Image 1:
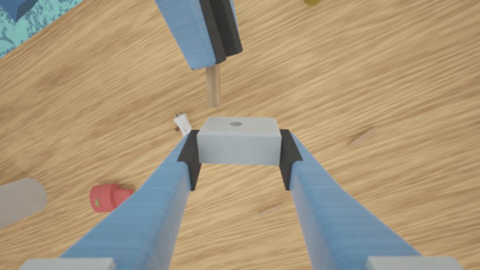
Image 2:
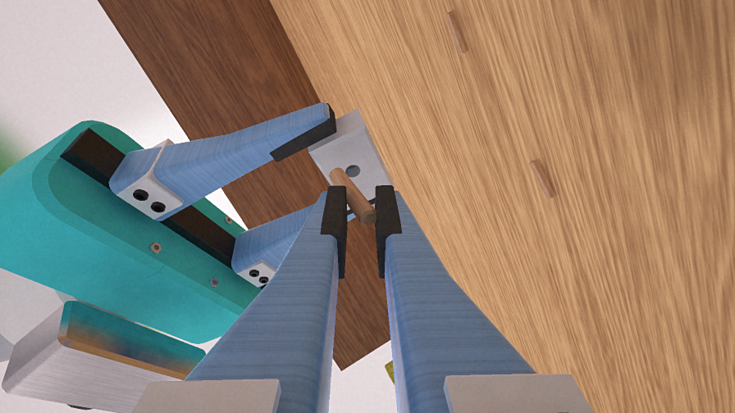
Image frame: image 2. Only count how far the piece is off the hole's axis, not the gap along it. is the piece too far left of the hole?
yes

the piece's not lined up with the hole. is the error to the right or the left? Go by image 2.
to the left

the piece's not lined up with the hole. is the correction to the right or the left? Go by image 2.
to the right

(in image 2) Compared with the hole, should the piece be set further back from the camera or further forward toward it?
Further back

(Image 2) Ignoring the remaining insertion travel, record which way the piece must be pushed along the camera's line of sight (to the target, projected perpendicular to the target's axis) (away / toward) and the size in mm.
Away, 8.3 mm

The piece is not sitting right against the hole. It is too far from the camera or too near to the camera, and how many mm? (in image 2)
Too near to the camera, by 8.3 mm.

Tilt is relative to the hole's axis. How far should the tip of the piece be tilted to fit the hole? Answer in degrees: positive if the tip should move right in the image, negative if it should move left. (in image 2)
+12.6°

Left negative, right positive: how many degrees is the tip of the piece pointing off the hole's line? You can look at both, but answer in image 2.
-12.6°

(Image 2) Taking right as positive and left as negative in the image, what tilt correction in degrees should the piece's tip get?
12.6°

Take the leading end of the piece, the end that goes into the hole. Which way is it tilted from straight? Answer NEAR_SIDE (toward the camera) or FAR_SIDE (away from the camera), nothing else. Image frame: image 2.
FAR_SIDE

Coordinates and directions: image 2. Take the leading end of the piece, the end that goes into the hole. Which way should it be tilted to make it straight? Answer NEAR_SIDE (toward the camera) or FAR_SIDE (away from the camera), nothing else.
NEAR_SIDE
